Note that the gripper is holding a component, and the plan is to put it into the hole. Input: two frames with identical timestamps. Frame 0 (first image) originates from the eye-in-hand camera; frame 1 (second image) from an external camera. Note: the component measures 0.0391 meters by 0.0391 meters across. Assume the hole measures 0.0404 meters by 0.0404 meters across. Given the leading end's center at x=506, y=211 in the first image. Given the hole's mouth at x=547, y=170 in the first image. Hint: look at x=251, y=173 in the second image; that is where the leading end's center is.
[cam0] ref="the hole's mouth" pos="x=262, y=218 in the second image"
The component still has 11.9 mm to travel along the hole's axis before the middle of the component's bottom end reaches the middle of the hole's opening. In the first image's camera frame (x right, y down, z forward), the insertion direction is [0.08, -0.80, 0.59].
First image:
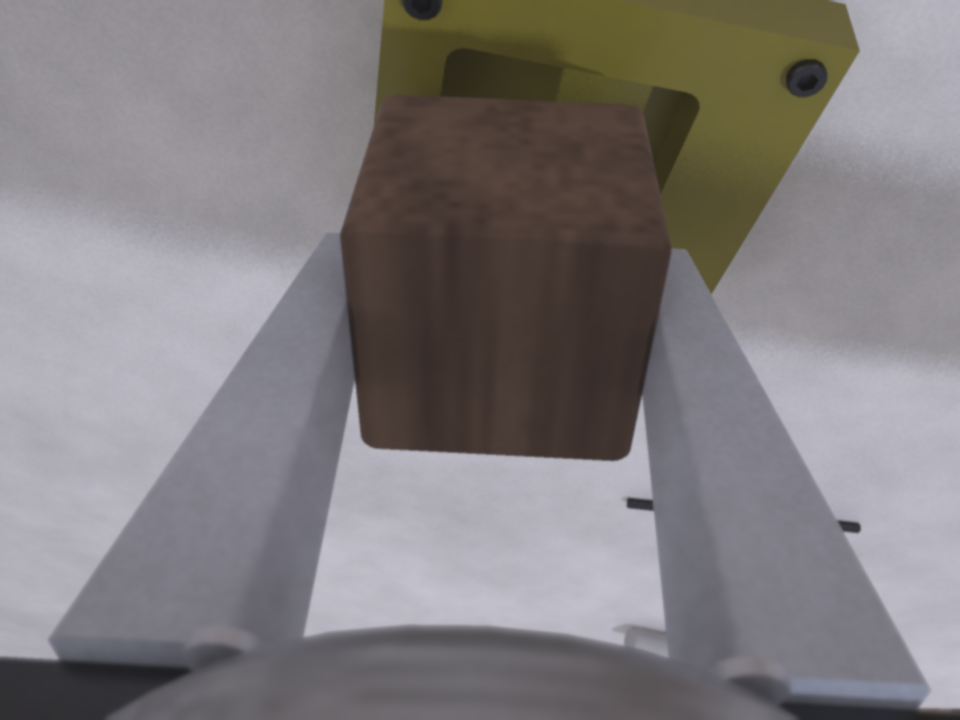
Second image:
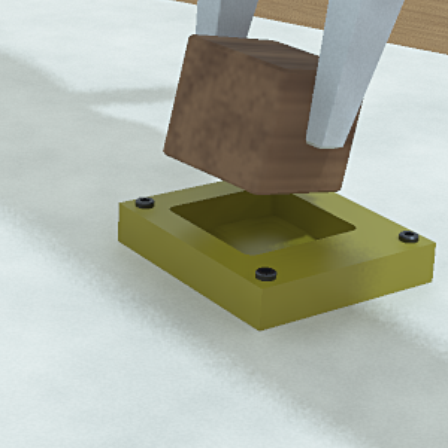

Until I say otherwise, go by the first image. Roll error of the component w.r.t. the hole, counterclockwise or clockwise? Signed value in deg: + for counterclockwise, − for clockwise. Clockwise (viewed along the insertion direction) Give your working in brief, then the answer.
Across its leading end, its midline runs from x=392, y=206 to x=621, y=216
Matched to the hole, that would run from x=392, y=190 to x=617, y=232
So it's rolled about 9° counterclockwise
Answer: 9
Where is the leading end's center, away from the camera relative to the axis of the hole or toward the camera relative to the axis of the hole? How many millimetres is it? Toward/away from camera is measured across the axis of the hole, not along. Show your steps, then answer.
The first image: leading end at x=506, y=211, hole at x=547, y=170
The second image: leading end at x=251, y=173, hole at x=262, y=218
Let g be the gap along the axis, d the offset away from the first image's camera, and s the offset to the right in the first image
s ≈ -6.3 mm
In the first image it looks 6.8 mm out along the axis: 0.66 g + 0.75 d + 0.02 s = 6.8
In the second image it looks 12.9 mm out along the axis: 0.93 g - 0.28 d - 0.25 s = 12.9
Solving: g = 11.8 mm, d = -1.2 mm
Answer: 1.2 mm toward
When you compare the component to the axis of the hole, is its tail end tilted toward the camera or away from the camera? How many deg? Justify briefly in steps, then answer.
If it were straight, the component would be seen about 44° from end-on
It's seen about 32° from end-on
Its tail end leans 44 - 32 = 12° toward the camera, so its leading end points away from the camera
Answer: 12° toward
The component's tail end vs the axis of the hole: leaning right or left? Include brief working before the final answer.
Leading end at x=506, y=211
30 mm back along its center line: x=500, y=329
If it were straight, that would be at x=492, y=360
The difference has a component of 6.5 px right
At about 7.21 px/mm, that's 6.5 / 7.21 = 0.9 mm
Its tail end leans asin(0.9 / 30) = 2° that way, so its leading end points left
Answer: Right
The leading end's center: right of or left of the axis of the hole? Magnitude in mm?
6.3 mm left
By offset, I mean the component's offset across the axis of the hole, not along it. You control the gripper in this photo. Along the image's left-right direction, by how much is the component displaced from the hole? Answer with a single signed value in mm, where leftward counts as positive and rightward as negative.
+6.3 mm
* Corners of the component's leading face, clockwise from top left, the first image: x=386, y=97, x=638, y=108, x=607, y=307, x=397, y=297
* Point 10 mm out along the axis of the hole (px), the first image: x=545, y=211
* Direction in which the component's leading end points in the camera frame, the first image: [0.05, -0.66, 0.75]
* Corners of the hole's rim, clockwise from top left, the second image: x=165, y=207, x=274, y=184, x=360, y=228, x=249, y=256
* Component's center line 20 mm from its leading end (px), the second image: x=267, y=107
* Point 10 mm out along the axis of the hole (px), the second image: x=264, y=186
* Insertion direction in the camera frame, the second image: [-0.05, 0.96, 0.28]
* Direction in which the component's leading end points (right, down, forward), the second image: [-0.22, 0.96, 0.15]
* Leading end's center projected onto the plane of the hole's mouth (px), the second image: x=249, y=210
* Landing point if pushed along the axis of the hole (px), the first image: x=511, y=162
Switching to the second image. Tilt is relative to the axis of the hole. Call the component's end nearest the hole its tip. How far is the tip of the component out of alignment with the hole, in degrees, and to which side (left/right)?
9 degrees, left
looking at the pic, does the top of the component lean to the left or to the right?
right
